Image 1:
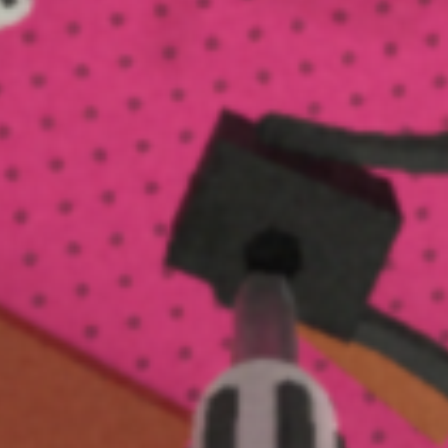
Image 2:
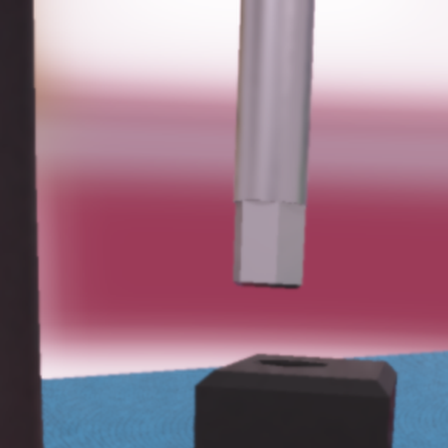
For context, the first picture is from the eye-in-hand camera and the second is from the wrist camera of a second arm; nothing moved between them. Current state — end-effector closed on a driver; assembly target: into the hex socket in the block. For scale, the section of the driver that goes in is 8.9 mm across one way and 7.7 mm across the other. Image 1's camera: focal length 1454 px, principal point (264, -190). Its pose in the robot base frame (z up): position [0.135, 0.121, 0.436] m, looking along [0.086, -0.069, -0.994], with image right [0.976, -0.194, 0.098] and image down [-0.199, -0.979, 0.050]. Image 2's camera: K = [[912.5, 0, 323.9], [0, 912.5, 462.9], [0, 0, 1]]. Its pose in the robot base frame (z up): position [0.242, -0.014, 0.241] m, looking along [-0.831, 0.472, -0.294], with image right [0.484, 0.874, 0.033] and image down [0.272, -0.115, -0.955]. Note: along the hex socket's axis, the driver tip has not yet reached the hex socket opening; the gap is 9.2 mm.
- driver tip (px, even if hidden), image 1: (264, 298)
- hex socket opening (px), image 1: (272, 258)
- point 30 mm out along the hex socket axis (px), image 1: (274, 328)
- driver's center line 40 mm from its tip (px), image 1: (264, 411)
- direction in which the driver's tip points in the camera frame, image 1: [0.00, 0.00, 1.00]
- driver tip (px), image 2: (267, 287)
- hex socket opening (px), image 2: (290, 363)
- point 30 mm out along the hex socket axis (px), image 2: (301, 112)
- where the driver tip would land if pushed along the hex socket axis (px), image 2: (264, 361)
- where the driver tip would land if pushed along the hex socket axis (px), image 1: (264, 278)
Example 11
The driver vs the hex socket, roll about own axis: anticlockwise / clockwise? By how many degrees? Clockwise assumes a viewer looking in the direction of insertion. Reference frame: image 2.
anticlockwise, 22 degrees
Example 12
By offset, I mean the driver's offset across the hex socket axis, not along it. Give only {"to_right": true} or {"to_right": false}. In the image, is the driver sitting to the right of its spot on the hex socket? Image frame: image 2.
{"to_right": false}
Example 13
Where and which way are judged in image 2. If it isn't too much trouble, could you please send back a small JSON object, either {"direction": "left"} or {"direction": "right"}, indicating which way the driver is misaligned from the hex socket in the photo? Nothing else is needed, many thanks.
{"direction": "left"}
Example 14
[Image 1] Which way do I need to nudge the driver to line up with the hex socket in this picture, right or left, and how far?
Right, 1.3 mm
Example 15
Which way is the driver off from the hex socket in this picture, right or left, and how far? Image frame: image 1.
Left, 1.3 mm
